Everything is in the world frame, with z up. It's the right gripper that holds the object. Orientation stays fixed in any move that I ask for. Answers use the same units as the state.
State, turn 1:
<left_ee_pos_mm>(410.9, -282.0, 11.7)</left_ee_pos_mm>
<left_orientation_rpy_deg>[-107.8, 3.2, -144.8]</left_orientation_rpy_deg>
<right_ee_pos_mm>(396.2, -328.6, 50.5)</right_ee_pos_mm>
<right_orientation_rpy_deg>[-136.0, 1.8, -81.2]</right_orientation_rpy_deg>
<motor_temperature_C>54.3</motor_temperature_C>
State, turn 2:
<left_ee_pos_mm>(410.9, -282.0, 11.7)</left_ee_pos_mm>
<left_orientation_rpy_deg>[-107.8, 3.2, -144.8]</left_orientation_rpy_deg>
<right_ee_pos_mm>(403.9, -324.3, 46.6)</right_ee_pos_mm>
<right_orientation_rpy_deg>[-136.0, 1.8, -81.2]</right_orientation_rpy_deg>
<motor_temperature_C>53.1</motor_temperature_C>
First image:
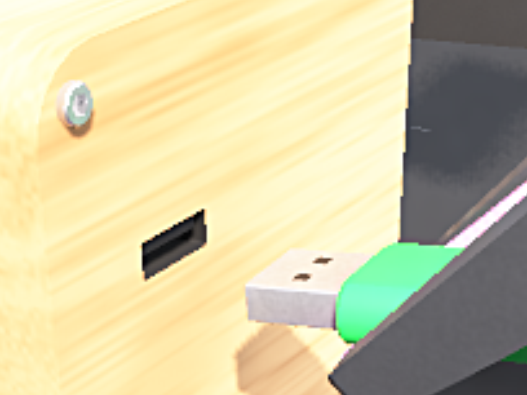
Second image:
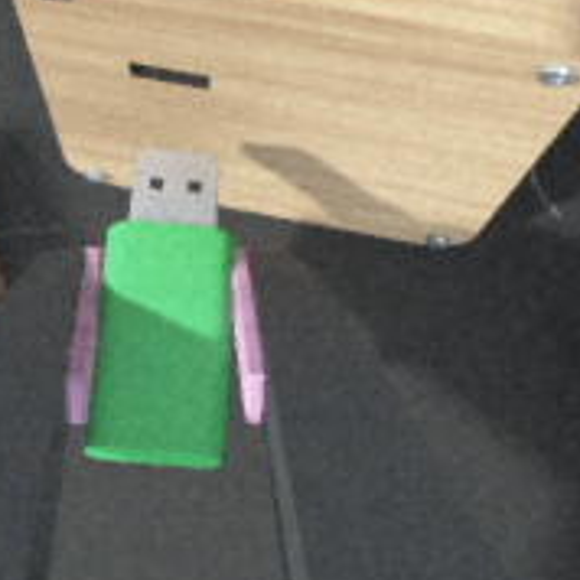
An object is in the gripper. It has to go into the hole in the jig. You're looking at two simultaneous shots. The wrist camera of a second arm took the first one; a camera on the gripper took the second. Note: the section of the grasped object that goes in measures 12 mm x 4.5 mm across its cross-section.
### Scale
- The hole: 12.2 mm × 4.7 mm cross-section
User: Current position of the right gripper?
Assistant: (403.9, -324.3, 46.6)
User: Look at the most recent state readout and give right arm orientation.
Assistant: [-136.0, 1.8, -81.2]
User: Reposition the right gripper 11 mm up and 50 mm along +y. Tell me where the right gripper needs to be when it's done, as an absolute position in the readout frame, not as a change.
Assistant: (403.9, -274.3, 57.6)
